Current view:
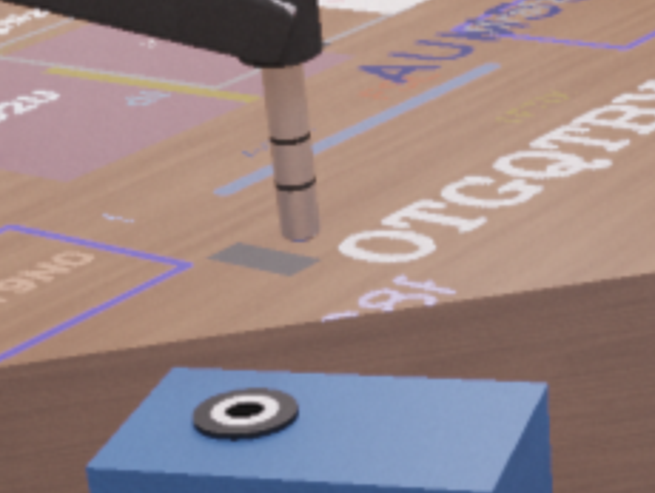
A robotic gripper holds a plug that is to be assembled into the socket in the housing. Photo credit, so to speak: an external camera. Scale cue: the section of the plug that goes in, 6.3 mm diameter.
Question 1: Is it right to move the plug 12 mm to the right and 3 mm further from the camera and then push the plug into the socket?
No. That move goes the wrong way. Swing the plug's top 6° further from the camera, pivoting on its tip. Move the plug 12 mm to the left and 3 mm further from the camera. Then slide it straight in.
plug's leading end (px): [301, 236]
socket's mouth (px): [245, 410]
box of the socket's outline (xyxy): [223, 401, 266, 419]
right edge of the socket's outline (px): [266, 407]
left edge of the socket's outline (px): [223, 412]
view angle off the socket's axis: 66°
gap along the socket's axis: 30 mm
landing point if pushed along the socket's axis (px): [318, 408]
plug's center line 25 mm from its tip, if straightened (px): [285, 78]
